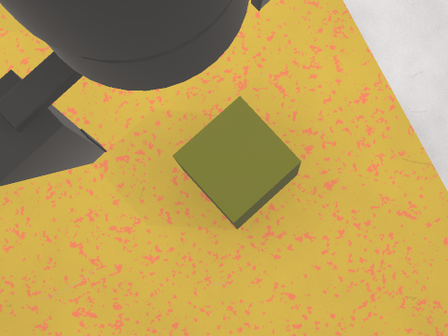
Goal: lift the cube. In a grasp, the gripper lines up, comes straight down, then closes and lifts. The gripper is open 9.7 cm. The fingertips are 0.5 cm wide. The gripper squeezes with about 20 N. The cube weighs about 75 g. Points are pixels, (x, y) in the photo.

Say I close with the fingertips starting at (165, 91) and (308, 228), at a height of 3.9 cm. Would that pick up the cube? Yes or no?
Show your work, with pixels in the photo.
Way in: clear.
The fingers overlap it by 0.5 cm from their tips.
Width at the pads: 4.3 cm
Once gripped, the pads press on it head-on.
Weight: about 75 g
Center of mass: (238, 166), 0.0 cm horizontally from the middle of where it's gripped
The pads can hold that.
Answer: Yes
